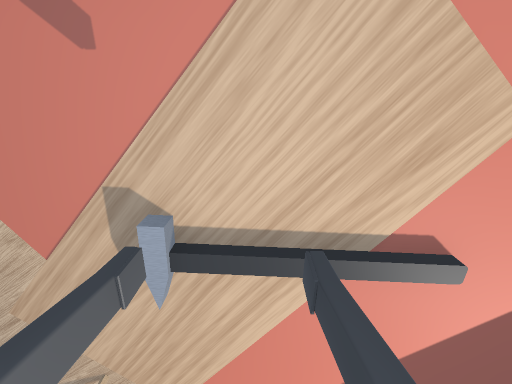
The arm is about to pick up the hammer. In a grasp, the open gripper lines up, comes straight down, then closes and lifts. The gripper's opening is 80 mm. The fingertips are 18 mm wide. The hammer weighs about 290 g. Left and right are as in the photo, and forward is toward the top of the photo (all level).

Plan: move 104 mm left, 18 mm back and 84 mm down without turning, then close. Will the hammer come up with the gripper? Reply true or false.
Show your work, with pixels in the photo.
Open fingertips: [70, 219] and [163, 221]
Their height above the table: 7 mm
Way in: a finger hits the hammer at [156, 227].
Answer: false

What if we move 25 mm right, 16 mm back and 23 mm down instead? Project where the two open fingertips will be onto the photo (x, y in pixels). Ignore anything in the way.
[206, 261] and [337, 264]

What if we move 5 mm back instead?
[145, 270] and [303, 273]

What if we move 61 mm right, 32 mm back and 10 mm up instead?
[266, 329] and [425, 334]

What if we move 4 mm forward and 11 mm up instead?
[132, 269] and [308, 274]

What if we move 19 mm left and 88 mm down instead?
[167, 198] and [263, 200]

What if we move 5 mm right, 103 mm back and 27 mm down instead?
[187, 357] and [295, 360]

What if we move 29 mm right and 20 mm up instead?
[191, 291] and [379, 295]

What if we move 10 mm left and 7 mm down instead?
[132, 254] and [282, 258]
